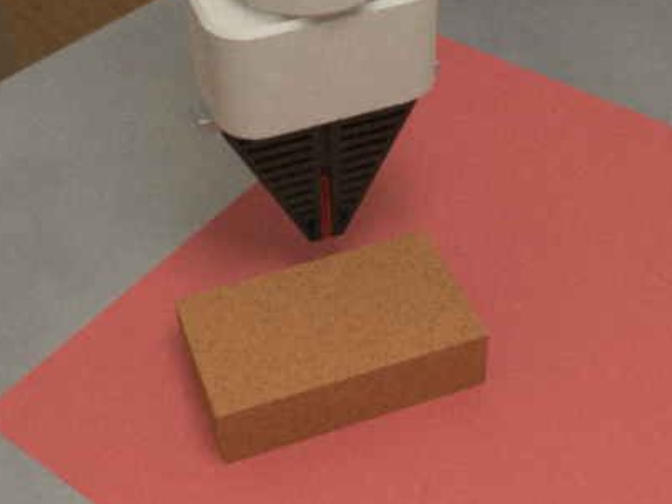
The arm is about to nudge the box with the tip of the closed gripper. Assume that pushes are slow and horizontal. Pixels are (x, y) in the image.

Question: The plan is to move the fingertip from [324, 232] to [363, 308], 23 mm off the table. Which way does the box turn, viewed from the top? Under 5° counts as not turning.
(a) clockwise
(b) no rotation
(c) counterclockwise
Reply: a
